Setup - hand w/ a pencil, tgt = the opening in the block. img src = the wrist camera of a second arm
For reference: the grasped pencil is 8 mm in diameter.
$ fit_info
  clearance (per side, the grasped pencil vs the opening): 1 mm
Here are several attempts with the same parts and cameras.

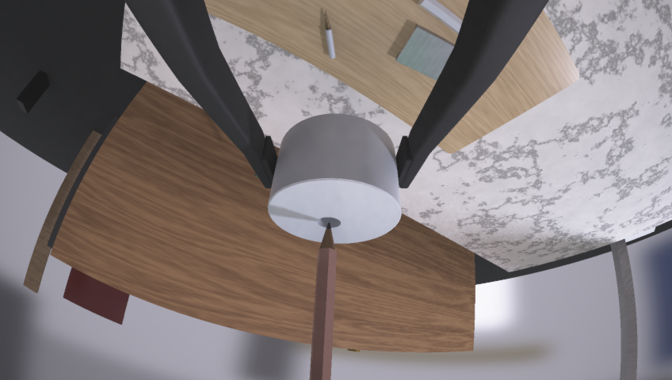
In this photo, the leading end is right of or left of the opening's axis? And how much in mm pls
0.0 mm
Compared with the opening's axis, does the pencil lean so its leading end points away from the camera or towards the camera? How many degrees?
0 degrees
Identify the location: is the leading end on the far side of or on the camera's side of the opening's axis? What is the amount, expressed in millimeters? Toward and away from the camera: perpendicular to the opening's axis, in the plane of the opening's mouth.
0.0 mm
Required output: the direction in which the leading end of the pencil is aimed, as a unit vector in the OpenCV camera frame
[0.04, -0.84, 0.54]
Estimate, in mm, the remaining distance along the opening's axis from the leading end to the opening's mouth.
0.2 mm

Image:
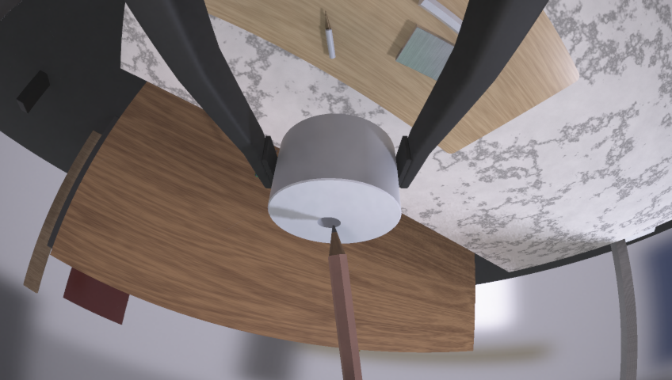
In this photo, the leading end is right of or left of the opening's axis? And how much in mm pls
1.9 mm right
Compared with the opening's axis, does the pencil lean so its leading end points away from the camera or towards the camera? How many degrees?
13 degrees towards
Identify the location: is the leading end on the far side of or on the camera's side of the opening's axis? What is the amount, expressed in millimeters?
1.4 mm to the camera's side
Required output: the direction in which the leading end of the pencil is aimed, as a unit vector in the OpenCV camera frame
[-0.12, -0.94, 0.33]
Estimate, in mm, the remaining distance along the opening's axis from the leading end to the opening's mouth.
1.8 mm

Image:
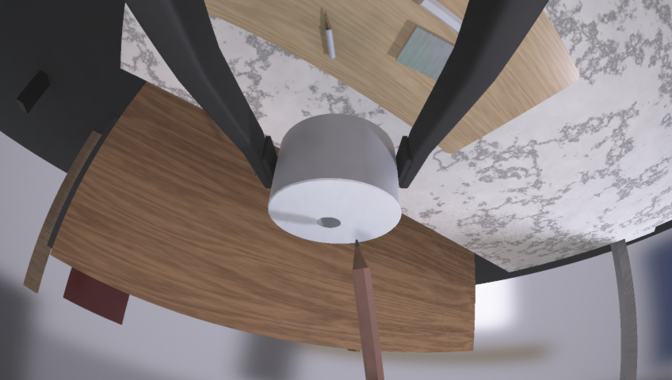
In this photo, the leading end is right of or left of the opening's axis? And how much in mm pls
11.9 mm right
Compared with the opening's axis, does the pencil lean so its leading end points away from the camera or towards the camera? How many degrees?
15 degrees towards
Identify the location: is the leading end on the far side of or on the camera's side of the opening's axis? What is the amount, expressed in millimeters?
4.9 mm to the far side
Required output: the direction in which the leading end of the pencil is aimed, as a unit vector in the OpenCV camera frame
[-0.12, -0.94, 0.31]
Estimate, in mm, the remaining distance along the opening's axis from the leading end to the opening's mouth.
5.2 mm

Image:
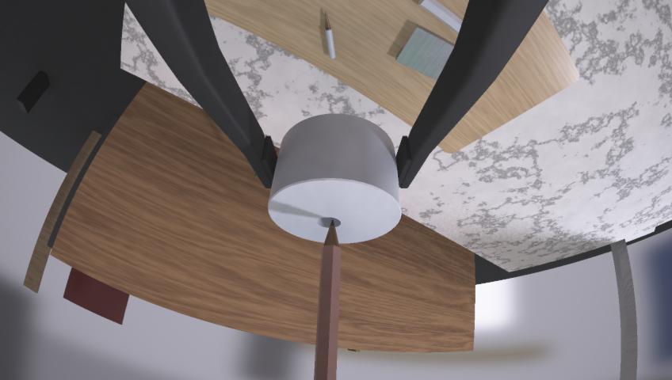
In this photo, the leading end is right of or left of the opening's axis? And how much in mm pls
1.5 mm right
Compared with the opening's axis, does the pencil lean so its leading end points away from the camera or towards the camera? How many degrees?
2 degrees away
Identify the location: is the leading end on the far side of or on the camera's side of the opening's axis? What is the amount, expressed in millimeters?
2.6 mm to the camera's side
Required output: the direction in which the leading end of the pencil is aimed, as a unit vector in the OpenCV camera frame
[0.04, -0.82, 0.57]
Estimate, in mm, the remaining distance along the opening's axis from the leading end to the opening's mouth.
0.2 mm

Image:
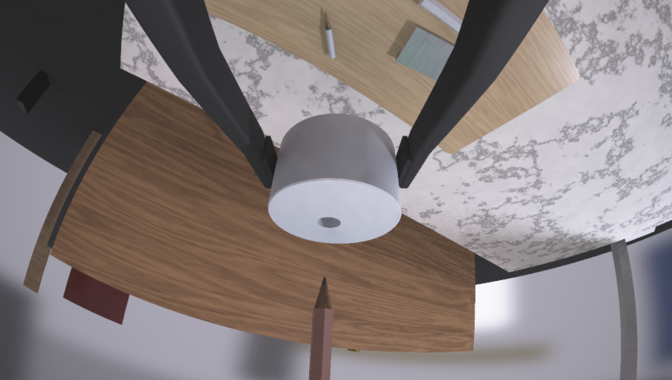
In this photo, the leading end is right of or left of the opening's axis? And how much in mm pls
0.4 mm left
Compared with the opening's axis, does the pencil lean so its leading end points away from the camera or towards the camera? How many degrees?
0 degrees
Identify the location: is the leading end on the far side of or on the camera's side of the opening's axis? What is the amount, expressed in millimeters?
0.4 mm to the camera's side
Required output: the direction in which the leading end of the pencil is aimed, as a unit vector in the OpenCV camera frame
[0.04, -0.84, 0.55]
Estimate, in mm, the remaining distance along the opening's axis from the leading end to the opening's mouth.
24.0 mm

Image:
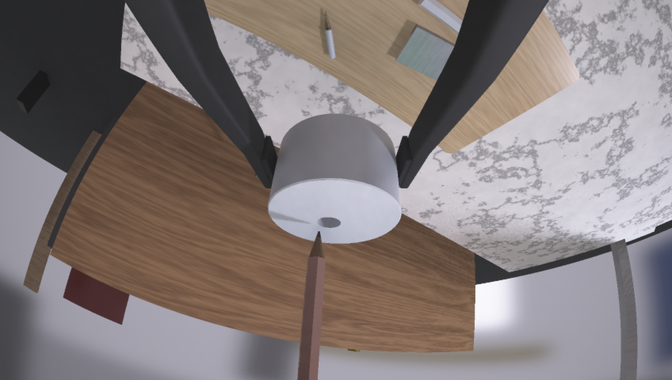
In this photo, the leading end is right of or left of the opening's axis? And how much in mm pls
4.0 mm left
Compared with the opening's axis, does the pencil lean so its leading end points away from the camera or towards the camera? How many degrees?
0 degrees
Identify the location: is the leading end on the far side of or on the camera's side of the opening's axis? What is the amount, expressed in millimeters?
3.3 mm to the far side
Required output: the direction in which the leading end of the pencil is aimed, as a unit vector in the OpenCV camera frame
[0.05, -0.84, 0.54]
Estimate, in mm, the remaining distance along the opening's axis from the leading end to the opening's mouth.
2.9 mm

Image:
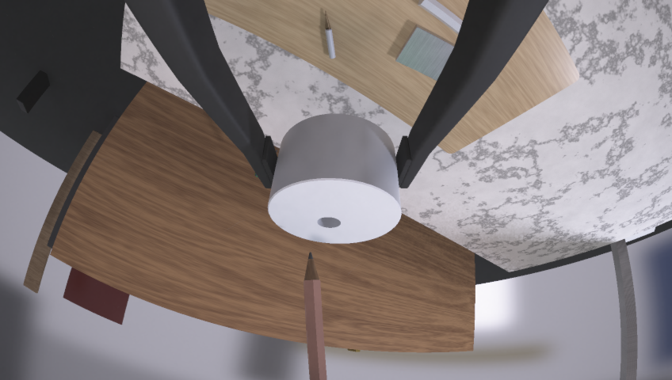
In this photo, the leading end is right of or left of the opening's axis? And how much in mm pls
7.1 mm left
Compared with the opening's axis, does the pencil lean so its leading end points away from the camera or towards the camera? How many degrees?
10 degrees towards
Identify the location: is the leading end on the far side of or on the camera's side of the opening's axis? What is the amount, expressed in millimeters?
12.1 mm to the far side
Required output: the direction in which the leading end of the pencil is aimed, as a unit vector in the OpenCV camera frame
[-0.07, -0.93, 0.37]
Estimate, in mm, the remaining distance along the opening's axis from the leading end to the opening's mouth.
9.5 mm

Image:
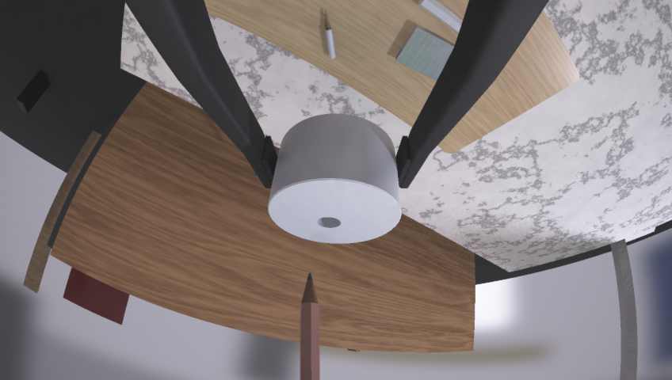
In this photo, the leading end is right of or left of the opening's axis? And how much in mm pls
6.4 mm left
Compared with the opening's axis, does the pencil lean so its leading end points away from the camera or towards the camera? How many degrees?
0 degrees
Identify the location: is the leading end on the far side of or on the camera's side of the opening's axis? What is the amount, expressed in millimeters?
4.8 mm to the far side
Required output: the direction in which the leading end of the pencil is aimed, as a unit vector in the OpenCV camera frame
[-0.02, -0.84, 0.53]
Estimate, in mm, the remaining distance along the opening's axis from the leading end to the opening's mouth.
21.3 mm
